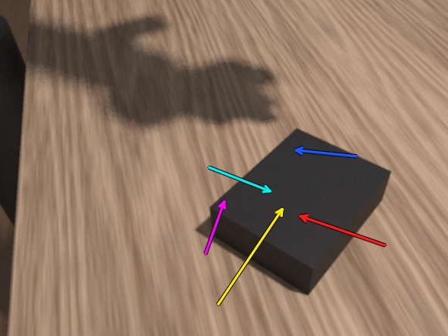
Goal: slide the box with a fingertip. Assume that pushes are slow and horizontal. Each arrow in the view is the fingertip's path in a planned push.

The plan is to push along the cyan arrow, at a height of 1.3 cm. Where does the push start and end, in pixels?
From (209, 167) to (270, 191)

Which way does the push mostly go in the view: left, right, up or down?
right

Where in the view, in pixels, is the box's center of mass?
(301, 203)

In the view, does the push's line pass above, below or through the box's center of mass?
Through it

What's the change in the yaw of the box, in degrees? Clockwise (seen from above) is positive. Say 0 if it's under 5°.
0
